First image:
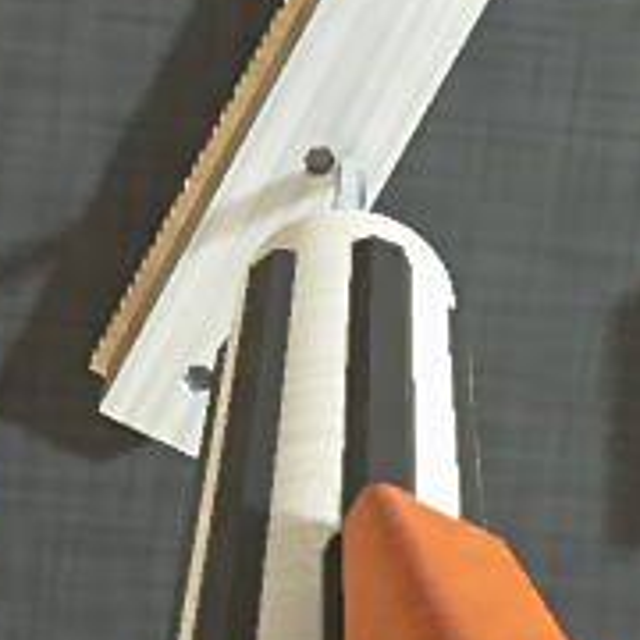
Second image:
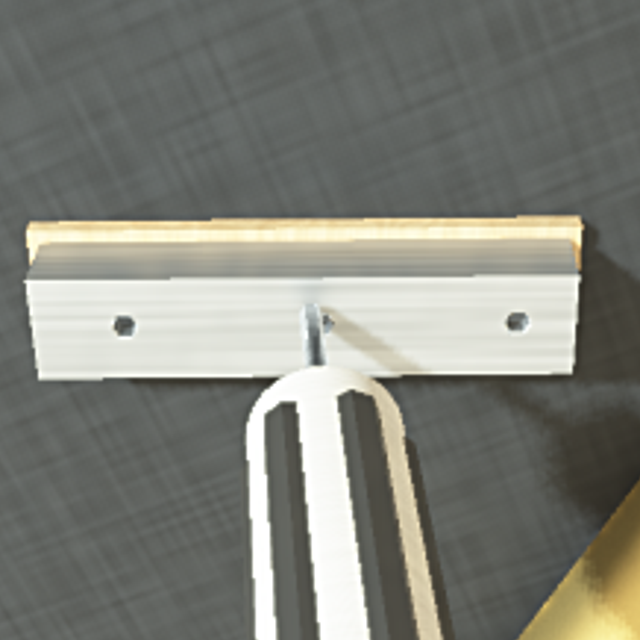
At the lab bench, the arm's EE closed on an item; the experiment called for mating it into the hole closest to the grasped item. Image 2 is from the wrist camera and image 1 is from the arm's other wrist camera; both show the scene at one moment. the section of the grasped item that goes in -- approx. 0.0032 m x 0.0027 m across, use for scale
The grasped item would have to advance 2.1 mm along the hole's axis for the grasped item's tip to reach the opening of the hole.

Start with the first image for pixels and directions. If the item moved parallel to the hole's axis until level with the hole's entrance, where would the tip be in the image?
(350, 163)
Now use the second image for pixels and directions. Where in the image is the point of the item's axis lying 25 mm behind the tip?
(321, 403)
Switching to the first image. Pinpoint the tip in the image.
(350, 170)
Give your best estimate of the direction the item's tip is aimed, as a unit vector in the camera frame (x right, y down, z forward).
[0.04, -0.30, 0.95]
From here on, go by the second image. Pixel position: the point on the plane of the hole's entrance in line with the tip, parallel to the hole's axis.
(310, 306)
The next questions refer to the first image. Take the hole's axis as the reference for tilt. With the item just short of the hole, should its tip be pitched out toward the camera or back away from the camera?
Back away from the camera
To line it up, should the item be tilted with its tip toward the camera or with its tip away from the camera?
Tilt it 3° with its tip away from the camera.
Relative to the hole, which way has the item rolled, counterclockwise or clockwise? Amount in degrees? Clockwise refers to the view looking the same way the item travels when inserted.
Unclear from this view: somewhere between 13° clockwise and 16° counterclockwise. A closer look or another angle would help.
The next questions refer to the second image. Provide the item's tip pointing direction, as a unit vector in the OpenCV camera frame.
[-0.08, -0.59, 0.80]
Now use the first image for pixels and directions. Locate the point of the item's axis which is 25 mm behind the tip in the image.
(346, 271)
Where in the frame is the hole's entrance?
(319, 162)
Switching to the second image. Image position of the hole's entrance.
(321, 325)
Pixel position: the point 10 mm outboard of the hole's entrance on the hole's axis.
(320, 358)
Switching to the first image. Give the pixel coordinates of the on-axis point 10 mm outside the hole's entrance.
(320, 193)
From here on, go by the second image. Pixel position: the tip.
(310, 312)
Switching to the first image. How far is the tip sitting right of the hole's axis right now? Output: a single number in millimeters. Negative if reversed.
3.2
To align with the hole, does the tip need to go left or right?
left
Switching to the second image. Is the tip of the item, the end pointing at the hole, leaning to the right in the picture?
No
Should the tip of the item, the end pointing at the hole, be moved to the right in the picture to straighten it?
Yes
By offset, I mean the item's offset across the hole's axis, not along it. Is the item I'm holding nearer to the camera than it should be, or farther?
It's nearer than it should be.
